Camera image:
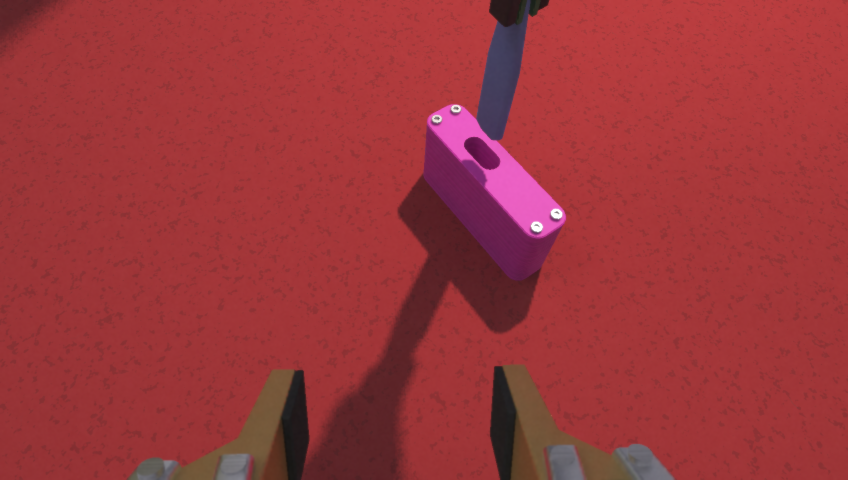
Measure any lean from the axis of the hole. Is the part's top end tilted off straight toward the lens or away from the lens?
Toward the lens, 4 degrees.

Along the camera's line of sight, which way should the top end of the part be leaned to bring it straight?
Away from the camera

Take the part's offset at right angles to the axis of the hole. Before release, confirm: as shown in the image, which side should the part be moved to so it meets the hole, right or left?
Left
